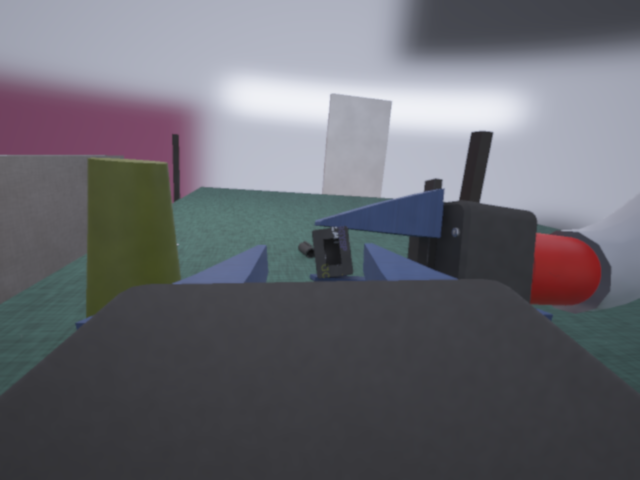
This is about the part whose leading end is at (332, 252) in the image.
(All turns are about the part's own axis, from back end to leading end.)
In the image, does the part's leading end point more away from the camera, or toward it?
Toward
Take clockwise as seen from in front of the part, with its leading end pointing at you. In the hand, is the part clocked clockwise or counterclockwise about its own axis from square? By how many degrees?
12 degrees counterclockwise
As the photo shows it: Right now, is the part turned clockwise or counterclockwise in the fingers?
Counterclockwise
